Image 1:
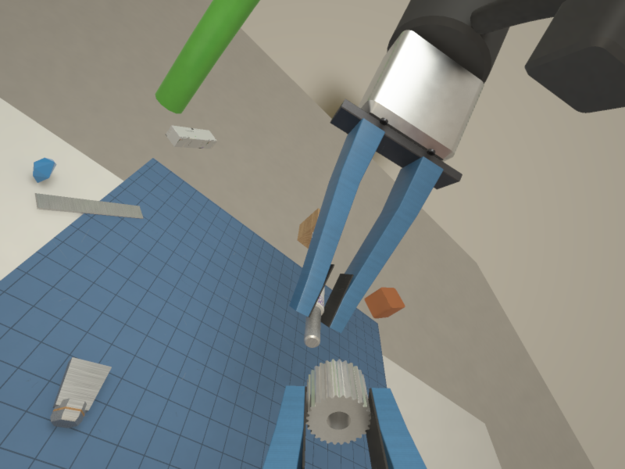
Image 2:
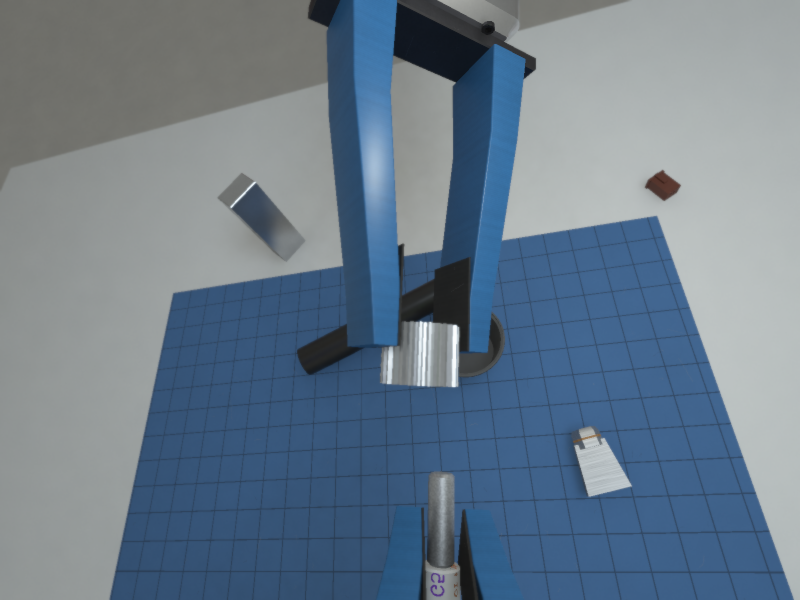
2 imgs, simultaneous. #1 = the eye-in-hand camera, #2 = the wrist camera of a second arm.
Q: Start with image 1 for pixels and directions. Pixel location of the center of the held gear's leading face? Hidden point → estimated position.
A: (335, 382)

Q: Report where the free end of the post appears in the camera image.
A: (311, 342)

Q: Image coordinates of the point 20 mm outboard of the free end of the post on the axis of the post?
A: (309, 374)

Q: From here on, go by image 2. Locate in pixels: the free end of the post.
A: (441, 473)

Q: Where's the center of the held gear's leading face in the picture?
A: (418, 384)

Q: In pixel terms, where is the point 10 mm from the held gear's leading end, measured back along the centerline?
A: (419, 352)

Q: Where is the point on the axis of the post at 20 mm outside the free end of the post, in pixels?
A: (442, 408)

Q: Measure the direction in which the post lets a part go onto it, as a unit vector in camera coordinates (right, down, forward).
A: [-0.04, 0.96, -0.27]

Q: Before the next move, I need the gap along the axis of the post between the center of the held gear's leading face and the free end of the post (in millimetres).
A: 26.7

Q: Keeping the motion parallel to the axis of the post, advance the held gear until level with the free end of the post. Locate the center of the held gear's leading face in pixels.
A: (416, 475)

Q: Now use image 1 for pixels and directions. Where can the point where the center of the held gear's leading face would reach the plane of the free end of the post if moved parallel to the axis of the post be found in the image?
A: (334, 338)

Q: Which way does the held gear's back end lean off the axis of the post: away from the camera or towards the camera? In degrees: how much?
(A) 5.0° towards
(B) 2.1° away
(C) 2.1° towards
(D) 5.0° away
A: A

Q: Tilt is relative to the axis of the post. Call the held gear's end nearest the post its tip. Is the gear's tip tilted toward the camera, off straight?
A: No.

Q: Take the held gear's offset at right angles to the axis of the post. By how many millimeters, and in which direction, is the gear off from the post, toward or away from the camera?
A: 3.5 mm toward the camera

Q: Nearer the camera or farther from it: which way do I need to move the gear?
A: Farther from it.

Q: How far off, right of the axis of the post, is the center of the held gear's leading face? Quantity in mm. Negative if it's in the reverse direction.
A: 11.4

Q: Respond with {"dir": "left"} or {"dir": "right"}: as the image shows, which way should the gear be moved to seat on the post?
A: {"dir": "left"}
